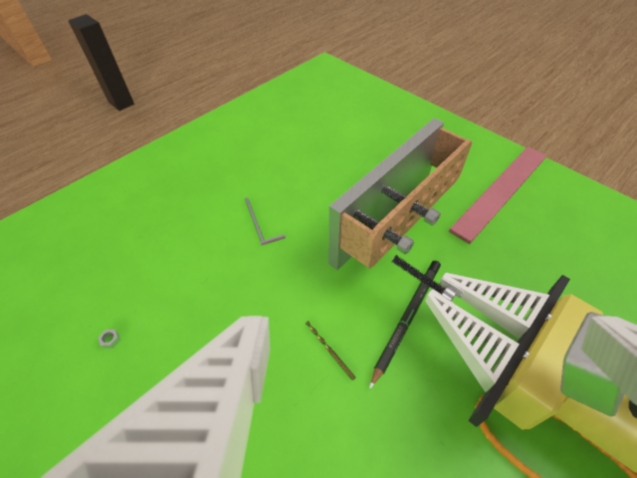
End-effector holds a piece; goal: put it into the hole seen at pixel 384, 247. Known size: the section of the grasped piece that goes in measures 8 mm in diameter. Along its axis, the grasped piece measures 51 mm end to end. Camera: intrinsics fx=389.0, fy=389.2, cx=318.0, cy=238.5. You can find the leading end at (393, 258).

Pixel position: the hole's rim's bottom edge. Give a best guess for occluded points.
(380, 252)
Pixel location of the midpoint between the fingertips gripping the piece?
(435, 286)
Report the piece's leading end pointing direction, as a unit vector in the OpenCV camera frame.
[-0.78, -0.56, 0.27]
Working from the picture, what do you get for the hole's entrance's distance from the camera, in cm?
31.2 cm
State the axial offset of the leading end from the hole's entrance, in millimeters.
12.8
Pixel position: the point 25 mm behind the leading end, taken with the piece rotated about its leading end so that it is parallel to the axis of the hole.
(421, 276)
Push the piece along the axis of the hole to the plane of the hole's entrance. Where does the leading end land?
(380, 249)
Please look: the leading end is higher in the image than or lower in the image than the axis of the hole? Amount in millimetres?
2.8 mm lower
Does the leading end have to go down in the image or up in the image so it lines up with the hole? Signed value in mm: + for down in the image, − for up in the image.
-2.8
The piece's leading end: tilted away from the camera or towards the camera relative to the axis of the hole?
towards
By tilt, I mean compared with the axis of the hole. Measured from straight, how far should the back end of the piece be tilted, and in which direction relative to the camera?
9°, toward the camera
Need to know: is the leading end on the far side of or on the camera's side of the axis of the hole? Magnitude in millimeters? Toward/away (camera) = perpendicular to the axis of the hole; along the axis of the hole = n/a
Can't tell exactly from this view: somewhere between 10.0 mm to the camera's side and 3.0 mm to the far side. I'd look again from closer, or from another side.
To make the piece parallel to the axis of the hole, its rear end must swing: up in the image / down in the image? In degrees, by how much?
1 degree up
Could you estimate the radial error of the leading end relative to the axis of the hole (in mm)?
6.9
